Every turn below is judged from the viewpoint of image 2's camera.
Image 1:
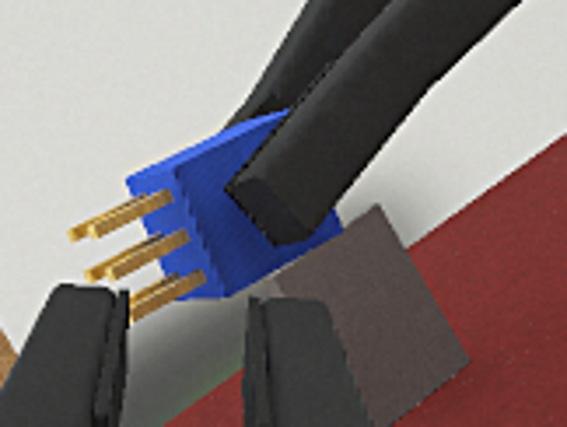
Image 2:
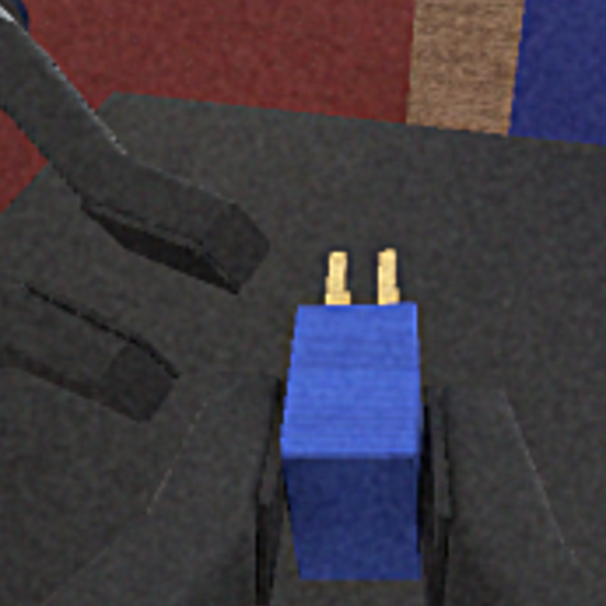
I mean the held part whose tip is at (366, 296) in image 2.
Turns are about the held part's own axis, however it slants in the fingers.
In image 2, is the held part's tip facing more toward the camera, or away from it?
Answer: Away
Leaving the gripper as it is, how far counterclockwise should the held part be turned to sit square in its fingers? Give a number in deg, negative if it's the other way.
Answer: -6
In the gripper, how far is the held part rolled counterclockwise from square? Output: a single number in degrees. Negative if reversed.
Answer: +6
